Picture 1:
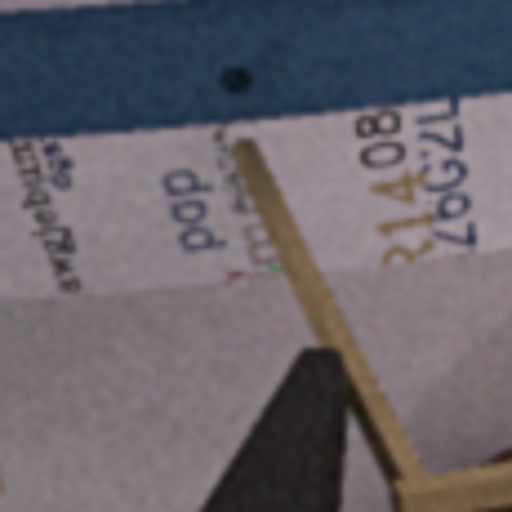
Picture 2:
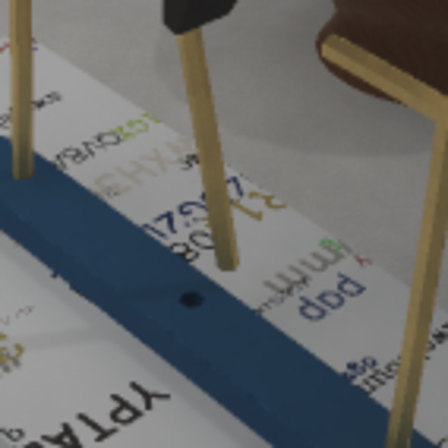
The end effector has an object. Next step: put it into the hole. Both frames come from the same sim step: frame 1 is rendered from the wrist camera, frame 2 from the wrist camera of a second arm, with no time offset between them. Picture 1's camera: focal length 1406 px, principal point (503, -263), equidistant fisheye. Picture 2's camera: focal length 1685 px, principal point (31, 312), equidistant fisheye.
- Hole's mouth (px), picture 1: (236, 80)
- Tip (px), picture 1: (244, 148)
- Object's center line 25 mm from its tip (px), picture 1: (293, 252)
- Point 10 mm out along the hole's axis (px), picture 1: (240, 125)
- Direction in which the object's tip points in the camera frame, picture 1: [-0.38, -0.23, 0.90]
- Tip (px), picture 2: (228, 266)
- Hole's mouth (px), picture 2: (191, 299)
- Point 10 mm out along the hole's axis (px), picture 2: (194, 253)
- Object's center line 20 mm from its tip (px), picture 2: (212, 169)
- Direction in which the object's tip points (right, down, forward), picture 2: [0.20, 0.81, 0.54]
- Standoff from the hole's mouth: 0.34 cm
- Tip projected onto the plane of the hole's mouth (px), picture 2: (227, 282)
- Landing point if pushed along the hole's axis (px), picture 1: (242, 132)
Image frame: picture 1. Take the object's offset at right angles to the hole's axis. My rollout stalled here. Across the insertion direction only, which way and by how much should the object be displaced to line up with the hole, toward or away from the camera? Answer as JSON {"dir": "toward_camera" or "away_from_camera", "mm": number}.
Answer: {"dir": "toward_camera", "mm": 8.5}
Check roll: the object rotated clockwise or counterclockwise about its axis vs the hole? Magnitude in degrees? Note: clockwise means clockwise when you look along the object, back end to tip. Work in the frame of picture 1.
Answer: Hard to tell from this view: somewhere between 27° clockwise and 11° counterclockwise. I'd look again from closer, or from another side.
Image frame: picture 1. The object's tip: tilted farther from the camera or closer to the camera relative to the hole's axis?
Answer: Farther
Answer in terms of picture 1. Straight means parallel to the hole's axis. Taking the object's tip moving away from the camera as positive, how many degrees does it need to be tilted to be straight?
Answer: -7°
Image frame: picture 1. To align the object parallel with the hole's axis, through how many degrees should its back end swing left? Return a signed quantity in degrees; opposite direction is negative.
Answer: 10
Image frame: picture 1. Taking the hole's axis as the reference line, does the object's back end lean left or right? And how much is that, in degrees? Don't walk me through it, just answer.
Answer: 10° right
